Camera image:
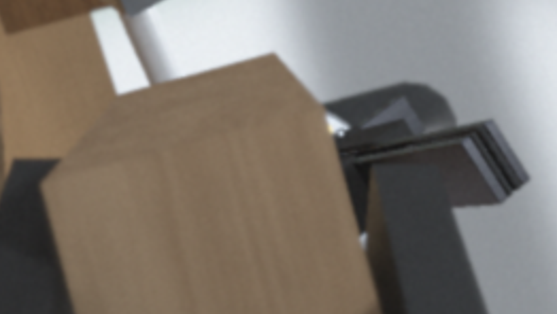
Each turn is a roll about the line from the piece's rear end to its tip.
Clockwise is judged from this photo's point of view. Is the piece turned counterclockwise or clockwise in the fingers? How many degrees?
counterclockwise, 16.1°
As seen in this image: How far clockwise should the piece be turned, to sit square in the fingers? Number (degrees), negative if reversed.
16.1
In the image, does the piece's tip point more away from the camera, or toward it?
away
